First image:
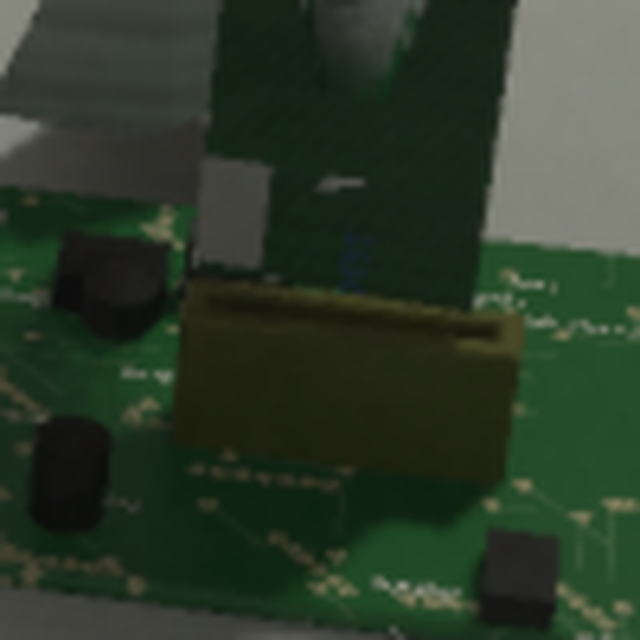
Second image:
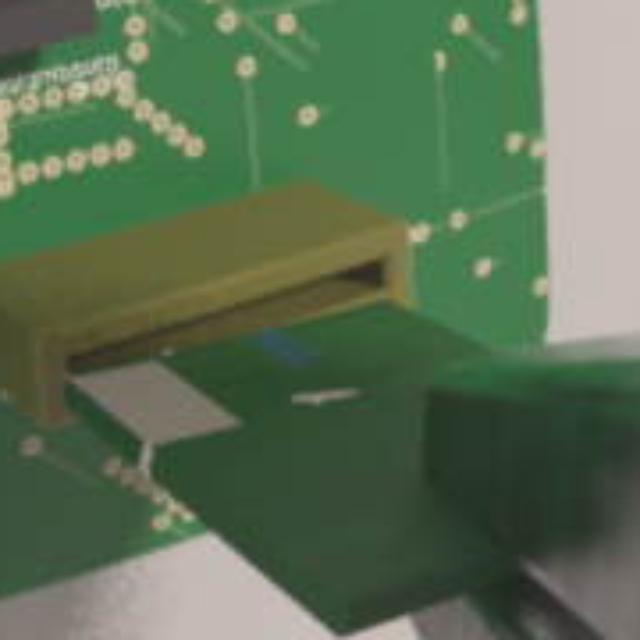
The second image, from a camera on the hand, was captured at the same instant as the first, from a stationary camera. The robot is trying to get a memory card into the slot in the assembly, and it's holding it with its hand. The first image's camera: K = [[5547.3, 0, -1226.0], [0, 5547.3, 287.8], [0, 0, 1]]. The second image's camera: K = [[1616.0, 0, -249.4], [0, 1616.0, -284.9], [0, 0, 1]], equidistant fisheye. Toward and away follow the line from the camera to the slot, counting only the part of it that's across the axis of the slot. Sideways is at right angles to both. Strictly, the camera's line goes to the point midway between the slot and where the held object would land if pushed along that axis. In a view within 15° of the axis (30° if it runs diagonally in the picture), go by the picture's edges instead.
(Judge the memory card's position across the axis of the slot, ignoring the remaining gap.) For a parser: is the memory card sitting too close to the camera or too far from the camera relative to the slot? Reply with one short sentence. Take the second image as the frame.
It is too close to the camera.
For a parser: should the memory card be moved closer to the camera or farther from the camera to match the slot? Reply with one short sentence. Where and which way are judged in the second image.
It should be moved farther from the camera.
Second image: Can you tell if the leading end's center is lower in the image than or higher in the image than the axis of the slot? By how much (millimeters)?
1.5 mm lower
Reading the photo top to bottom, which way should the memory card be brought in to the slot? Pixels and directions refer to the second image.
Toward the top
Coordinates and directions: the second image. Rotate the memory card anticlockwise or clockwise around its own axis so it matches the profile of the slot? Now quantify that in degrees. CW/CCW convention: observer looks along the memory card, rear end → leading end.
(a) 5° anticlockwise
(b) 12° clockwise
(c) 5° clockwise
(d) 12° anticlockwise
a
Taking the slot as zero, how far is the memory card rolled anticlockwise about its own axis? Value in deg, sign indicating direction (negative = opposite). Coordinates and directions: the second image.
-5
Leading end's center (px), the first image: [332, 285]
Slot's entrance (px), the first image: [352, 315]
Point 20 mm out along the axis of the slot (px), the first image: [377, 124]
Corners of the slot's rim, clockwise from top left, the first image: [212, 291], [497, 323], [496, 339], [210, 306]
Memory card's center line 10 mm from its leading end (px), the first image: [343, 191]
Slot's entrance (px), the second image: [237, 325]
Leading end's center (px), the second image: [232, 350]
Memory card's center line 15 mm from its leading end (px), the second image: [360, 432]
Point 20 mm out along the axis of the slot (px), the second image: [410, 429]
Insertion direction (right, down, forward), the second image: [-0.23, 0.03, 0.97]
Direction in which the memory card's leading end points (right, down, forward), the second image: [-0.23, 0.02, 0.97]
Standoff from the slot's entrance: 2.9 mm
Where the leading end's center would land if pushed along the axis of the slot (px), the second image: [210, 336]
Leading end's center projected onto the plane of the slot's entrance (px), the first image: [328, 313]
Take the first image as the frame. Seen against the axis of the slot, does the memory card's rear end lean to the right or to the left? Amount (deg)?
0°
